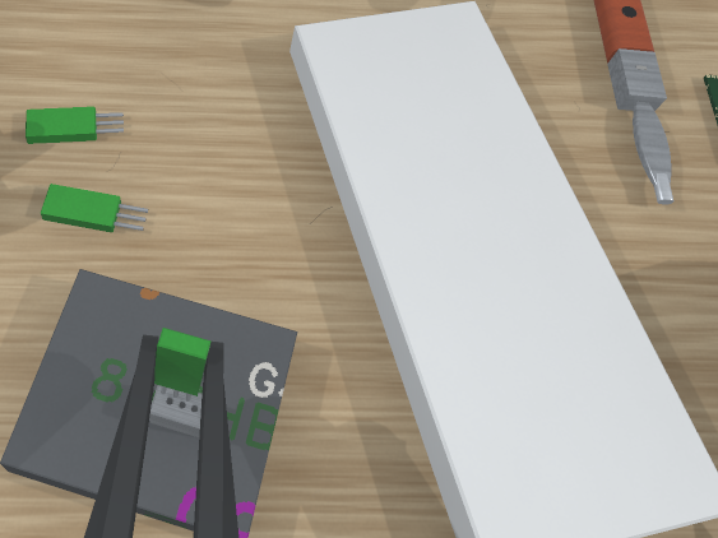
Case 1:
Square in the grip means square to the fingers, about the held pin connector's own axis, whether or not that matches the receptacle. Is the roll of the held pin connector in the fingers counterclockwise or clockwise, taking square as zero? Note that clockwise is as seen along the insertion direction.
Clockwise
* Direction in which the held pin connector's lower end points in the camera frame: [-0.10, 0.58, 0.81]
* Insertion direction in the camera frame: [-0.04, 0.51, 0.86]
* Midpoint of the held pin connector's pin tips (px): [175, 395]
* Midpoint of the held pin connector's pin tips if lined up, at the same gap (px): [182, 403]
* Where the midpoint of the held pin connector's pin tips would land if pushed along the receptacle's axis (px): [175, 397]
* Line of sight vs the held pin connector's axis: 20 degrees
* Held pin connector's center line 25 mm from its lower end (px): [184, 343]

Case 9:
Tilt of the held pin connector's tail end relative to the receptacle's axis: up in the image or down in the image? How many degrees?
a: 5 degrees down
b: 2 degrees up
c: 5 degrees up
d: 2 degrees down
c

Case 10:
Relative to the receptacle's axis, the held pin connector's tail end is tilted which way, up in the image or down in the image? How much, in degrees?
Up, 5 degrees

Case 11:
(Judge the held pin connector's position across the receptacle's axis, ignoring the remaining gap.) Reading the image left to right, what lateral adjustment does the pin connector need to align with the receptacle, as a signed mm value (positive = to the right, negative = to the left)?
+1.3 mm

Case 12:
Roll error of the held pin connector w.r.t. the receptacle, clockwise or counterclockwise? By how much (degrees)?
Counterclockwise, 1 degree
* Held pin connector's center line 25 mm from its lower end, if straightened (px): [176, 356]
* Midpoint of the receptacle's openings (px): [182, 404]

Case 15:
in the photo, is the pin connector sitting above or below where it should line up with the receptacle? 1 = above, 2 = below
1

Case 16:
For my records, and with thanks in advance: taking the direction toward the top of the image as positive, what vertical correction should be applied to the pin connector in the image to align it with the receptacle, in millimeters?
-1.5 mm
